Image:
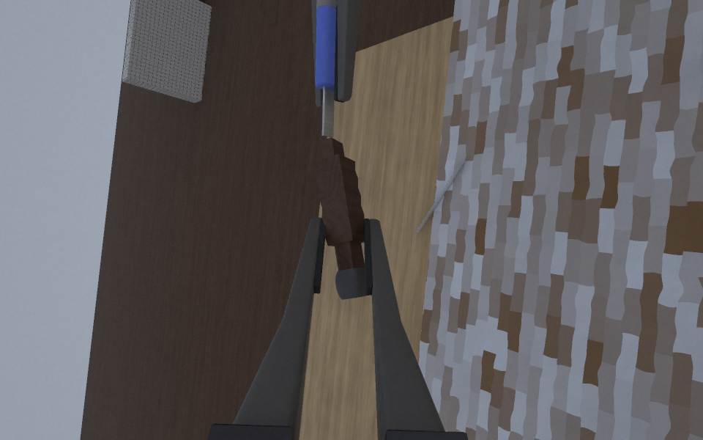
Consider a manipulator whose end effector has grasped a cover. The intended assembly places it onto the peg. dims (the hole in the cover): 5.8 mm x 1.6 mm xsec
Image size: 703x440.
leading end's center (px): (331, 142)
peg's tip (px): (327, 136)
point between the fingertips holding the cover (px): (345, 221)
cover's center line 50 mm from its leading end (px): (350, 261)
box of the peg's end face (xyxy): [321, 135, 333, 137]
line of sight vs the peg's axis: 80 degrees
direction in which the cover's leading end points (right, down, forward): [-0.15, -0.97, 0.18]
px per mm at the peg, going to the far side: 0.4
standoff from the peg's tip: 2.0 mm
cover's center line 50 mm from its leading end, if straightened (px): (328, 261)
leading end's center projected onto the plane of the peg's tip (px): (331, 137)
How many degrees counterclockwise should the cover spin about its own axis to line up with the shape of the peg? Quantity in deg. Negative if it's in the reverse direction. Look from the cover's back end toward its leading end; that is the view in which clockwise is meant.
+25
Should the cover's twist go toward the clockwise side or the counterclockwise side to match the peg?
counterclockwise
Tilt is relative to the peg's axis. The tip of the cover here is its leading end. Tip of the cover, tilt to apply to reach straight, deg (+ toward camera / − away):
13°
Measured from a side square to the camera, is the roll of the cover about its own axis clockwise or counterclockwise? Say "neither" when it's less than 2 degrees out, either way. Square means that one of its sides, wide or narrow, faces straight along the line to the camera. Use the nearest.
counterclockwise
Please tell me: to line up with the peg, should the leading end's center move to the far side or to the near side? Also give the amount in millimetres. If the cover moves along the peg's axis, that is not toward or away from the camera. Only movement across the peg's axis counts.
Hard to tell from this view: probably between 9.0 mm to the near side and 1.0 mm to the far side. A closer look or another angle would help.
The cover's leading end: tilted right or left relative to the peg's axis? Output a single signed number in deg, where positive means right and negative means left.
-10
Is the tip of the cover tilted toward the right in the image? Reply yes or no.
no
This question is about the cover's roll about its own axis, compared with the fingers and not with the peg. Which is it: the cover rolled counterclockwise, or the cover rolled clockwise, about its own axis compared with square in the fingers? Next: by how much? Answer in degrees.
counterclockwise, 29 degrees
